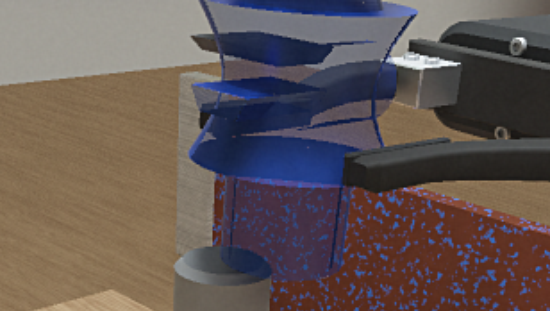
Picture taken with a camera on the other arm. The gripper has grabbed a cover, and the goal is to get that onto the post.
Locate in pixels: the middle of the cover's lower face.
(280, 259)

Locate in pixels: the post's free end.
(223, 259)

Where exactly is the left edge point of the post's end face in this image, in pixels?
(182, 257)

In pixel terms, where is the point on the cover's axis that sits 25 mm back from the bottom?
(291, 152)

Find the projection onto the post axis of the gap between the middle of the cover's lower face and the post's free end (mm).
1.3 mm

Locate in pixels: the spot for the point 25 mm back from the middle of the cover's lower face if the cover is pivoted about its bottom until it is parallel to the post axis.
(289, 152)

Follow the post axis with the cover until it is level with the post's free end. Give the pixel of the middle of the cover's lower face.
(280, 265)

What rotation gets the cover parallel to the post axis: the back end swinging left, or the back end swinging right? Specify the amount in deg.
left, 1°

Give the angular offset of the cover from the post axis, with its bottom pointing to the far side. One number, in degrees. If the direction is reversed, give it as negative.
-1

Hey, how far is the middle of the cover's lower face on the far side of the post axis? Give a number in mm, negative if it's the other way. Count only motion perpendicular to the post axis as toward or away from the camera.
-1.4

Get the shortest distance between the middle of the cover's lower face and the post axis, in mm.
13.6 mm
